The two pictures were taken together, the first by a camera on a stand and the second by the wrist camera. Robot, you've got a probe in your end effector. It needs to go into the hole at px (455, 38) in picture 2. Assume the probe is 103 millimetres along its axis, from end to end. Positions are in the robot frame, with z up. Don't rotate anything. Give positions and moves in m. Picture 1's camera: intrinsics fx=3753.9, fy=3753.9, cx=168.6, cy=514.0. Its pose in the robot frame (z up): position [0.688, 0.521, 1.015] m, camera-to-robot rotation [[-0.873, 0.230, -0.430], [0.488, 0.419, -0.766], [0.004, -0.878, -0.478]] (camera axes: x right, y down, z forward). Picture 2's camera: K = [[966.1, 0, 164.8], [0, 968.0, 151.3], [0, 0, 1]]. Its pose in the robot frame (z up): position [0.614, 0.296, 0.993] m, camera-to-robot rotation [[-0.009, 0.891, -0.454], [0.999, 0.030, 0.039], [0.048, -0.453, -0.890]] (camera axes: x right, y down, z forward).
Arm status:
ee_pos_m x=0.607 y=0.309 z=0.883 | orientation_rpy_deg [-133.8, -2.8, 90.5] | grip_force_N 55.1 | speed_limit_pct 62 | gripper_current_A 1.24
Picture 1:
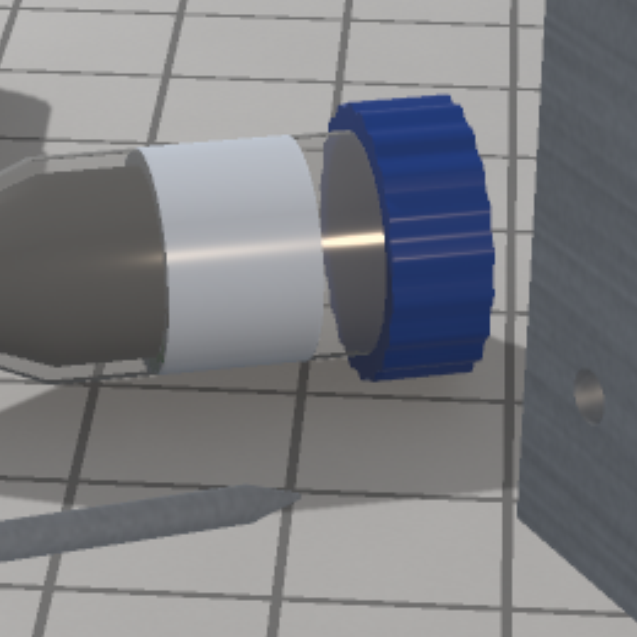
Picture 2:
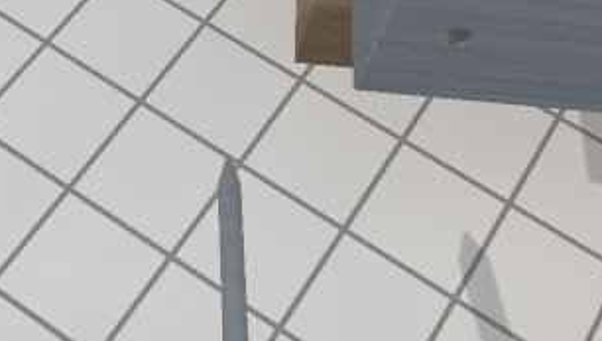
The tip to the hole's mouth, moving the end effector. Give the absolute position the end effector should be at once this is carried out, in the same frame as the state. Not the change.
x=0.600 y=0.334 z=0.901
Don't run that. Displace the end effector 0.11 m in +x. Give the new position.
x=0.717 y=0.309 z=0.883
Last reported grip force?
55.1 N
